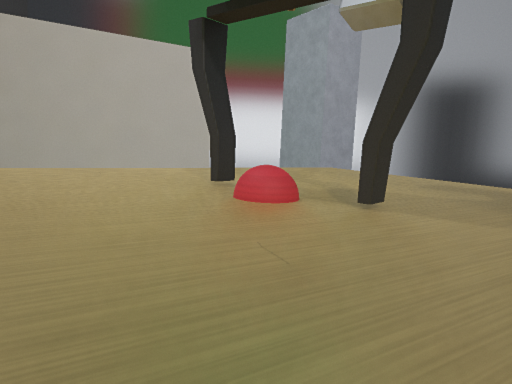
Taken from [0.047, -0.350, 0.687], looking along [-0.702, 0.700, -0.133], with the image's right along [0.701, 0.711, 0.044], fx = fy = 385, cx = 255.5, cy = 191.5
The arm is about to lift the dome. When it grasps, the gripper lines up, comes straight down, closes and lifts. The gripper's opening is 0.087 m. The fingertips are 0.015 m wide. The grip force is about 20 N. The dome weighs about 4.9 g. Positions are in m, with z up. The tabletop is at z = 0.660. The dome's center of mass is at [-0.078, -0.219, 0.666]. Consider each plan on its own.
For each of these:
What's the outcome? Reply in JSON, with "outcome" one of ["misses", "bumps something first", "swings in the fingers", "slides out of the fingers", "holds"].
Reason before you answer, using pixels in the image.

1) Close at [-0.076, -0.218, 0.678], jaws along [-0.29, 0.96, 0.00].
Open fingertips: [220, 162] and [305, 158]
Their height above the table: 0.018 m
Way in: clear.
Between the pads: nothing. They close 0.002 m short of it.
Answer: {"outcome": "misses"}

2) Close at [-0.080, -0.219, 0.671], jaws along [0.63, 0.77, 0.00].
Open fingertips: [171, 171] and [352, 178]
Their height above the table: 0.011 m
Way in: clear.
The fingers overlap it by 0.005 m from their tips.
They meet a corner or a slope.
That's too steep for friction to hold.
Answer: {"outcome": "slides out of the fingers"}
